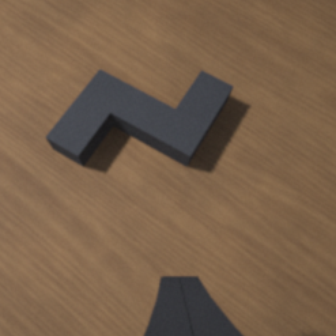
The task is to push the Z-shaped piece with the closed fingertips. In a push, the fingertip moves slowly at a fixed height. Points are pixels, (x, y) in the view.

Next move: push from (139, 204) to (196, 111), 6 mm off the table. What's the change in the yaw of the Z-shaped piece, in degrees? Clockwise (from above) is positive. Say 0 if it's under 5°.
-36
